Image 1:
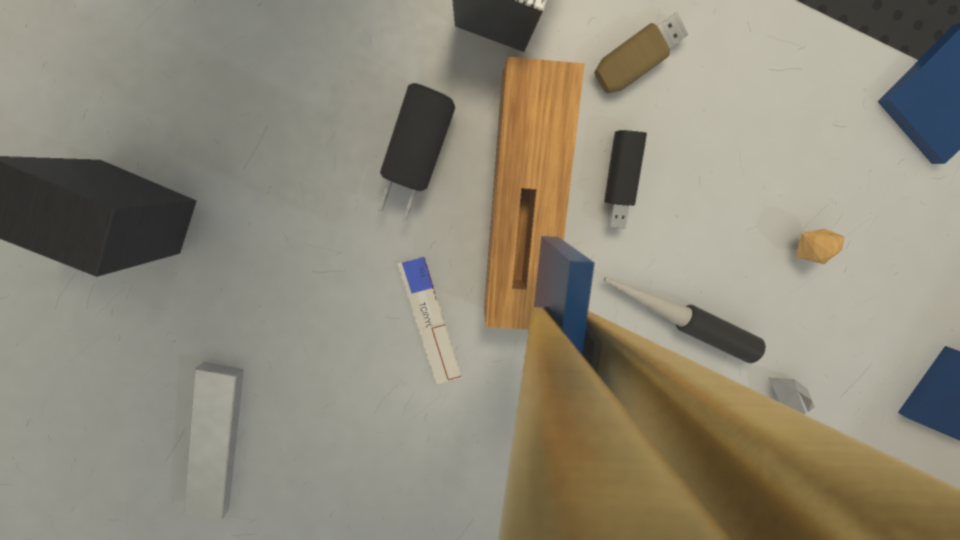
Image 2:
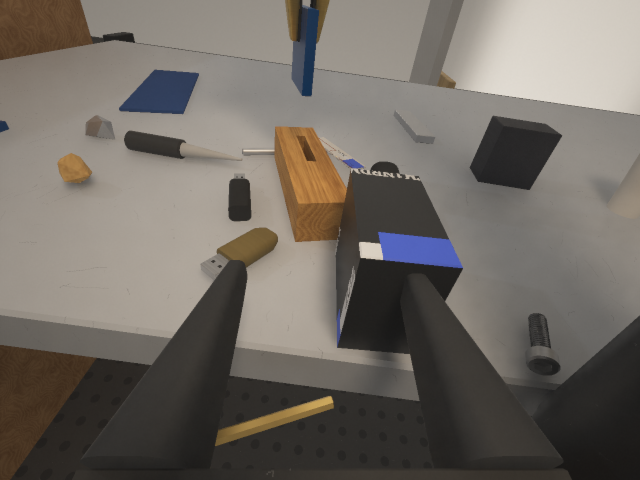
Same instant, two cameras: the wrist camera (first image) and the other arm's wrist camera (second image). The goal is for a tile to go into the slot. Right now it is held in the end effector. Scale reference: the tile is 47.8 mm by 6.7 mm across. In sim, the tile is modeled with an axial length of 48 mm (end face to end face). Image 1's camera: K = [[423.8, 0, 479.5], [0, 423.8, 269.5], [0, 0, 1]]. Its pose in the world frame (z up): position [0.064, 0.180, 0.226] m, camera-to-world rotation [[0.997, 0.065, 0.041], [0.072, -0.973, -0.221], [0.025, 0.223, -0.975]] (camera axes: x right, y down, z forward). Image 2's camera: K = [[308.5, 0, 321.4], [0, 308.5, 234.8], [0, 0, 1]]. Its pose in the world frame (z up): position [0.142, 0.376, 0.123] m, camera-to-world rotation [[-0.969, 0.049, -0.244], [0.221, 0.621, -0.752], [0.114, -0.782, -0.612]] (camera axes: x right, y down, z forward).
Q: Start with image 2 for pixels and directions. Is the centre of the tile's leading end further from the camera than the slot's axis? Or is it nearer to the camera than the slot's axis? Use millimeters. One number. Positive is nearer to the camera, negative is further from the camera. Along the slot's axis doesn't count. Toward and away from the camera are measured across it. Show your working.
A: Leading end at (300, 87), slot at (305, 147)
Gap along the axis ≈ 39.3 mm
Pushed straight in, it lands at (297, 139)
Its miss has a component of 7.2 px further from the camera
Scale that way ≈ 0.49 px/mm
Offset = 7.2 / 0.49 = 14.7 mm
=> -14.7
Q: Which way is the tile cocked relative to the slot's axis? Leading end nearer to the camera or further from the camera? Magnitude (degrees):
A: 0°
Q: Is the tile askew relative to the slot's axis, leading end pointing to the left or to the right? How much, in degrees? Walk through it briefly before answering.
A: Leading end at (300, 87)
30 mm back along its center line: (303, 39)
If it were straight, that would be at (303, 39)
The difference has a component of 0.0 px to the left
At about 1.5 px/mm, that's 0.0 / 1.5 = 0.0 mm
Its tail end leans asin(0.0 / 30) = 0° that way
=> 0°
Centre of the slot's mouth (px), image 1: (523, 240)
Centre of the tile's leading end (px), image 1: (543, 296)
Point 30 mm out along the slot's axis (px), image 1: (533, 251)
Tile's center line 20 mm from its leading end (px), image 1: (553, 313)
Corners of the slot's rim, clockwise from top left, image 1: (521, 188), (536, 189), (526, 289), (511, 288)
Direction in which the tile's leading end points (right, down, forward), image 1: [-0.03, -0.22, 0.97]
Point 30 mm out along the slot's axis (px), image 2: (309, 107)
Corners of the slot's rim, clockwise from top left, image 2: (296, 135), (304, 135), (316, 161), (306, 161)
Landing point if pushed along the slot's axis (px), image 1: (529, 273)
